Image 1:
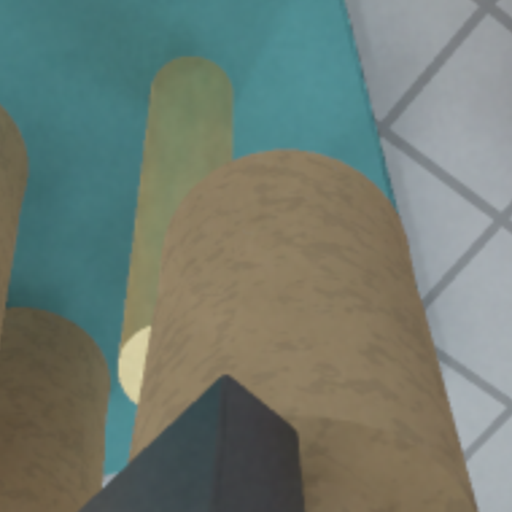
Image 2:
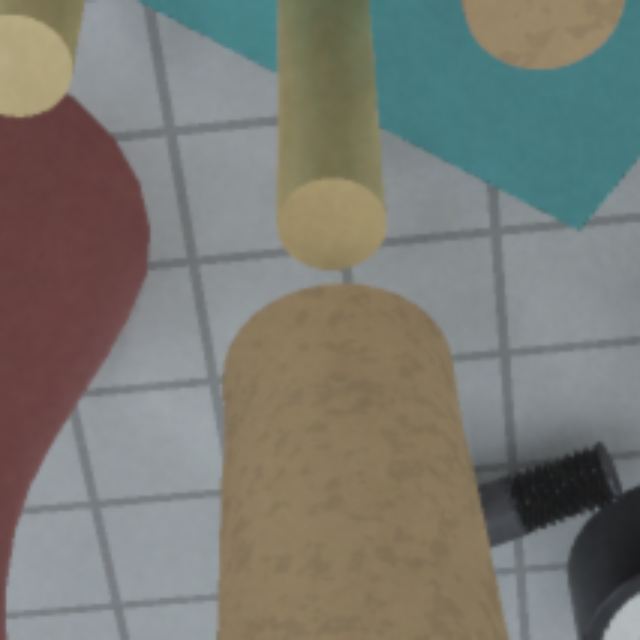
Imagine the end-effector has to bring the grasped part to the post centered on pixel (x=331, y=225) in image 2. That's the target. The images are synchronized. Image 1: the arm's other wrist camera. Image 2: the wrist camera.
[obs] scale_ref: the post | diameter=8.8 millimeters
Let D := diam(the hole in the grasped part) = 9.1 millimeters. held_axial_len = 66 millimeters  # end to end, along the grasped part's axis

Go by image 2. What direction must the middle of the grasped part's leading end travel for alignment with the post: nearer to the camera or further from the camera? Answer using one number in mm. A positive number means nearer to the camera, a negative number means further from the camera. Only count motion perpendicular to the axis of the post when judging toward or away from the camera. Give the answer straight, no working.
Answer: +13.5
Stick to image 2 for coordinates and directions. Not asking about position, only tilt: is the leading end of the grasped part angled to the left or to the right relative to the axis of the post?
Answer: Left
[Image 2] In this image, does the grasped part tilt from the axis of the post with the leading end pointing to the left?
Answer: Yes
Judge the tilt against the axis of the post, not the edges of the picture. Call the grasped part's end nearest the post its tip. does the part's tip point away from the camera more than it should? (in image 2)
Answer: no
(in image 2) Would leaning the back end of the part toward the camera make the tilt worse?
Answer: No
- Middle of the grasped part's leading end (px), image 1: (286, 267)
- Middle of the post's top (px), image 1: (173, 370)
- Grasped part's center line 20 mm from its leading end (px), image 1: (292, 389)
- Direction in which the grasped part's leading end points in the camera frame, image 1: [-0.06, -0.52, 0.85]
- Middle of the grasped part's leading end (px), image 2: (337, 373)
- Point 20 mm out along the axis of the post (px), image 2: (337, 377)
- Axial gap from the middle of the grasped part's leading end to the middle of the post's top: 1.7 mm
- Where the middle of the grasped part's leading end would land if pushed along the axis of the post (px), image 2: (337, 360)
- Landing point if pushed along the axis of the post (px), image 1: (285, 256)
